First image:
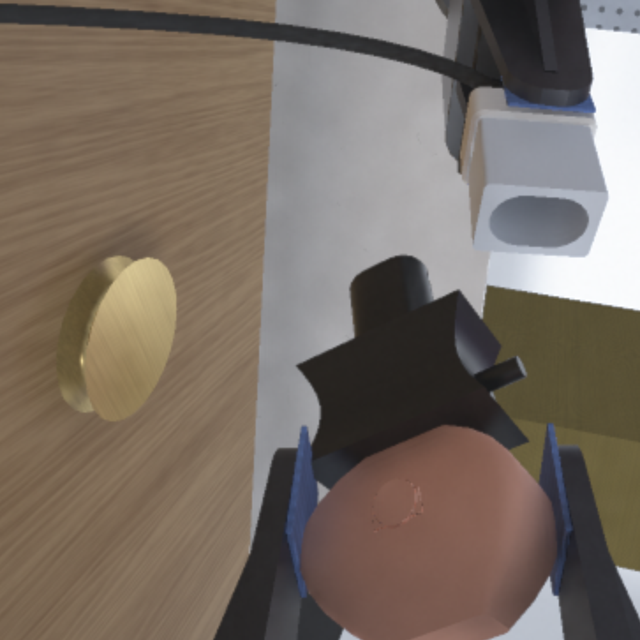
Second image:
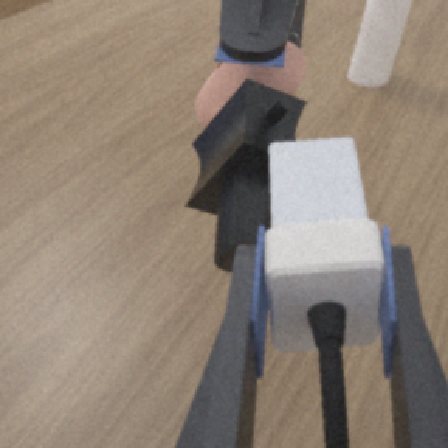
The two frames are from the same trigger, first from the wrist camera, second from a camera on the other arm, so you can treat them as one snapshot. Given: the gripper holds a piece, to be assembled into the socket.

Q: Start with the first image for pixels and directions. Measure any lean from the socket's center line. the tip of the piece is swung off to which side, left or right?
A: left
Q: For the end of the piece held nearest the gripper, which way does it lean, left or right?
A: right
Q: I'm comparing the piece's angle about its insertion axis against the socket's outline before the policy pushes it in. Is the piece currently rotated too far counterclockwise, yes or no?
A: Yes.
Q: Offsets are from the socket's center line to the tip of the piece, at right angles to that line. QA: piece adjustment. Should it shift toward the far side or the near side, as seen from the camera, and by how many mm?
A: Near side, 13.1 mm
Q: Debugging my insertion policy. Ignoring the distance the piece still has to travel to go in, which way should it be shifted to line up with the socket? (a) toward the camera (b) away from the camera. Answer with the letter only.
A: a
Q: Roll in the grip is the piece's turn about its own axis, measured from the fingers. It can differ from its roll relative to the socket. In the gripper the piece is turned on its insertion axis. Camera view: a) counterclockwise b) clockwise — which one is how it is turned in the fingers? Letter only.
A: a
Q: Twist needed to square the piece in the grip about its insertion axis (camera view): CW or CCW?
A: CW
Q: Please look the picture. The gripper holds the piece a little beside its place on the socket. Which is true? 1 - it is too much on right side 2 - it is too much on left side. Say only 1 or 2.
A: 2
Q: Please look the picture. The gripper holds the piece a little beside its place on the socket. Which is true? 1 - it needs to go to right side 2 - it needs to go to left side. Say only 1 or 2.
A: 1
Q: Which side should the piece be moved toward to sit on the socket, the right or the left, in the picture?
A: right
